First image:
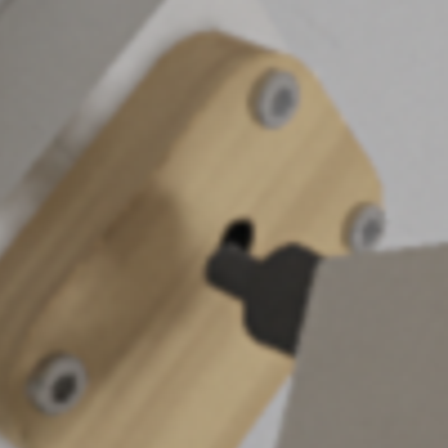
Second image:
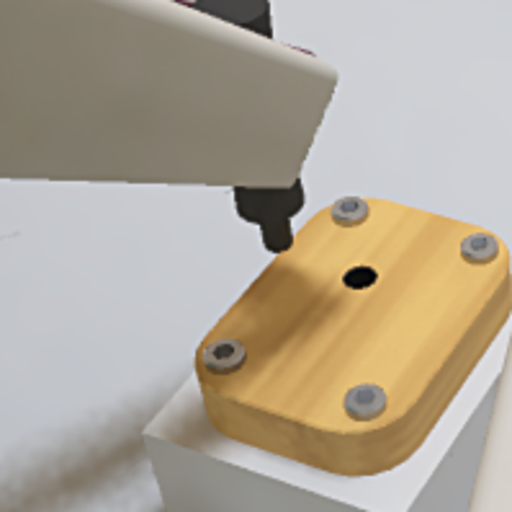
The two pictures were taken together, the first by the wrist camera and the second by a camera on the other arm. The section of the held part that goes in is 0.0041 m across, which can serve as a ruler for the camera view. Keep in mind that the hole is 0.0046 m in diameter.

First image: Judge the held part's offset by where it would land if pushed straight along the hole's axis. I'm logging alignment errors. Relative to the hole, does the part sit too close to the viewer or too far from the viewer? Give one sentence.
It sits too close to the viewer.
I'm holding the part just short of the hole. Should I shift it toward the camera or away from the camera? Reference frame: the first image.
I should shift it away from the camera.
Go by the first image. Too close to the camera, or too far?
Too close.
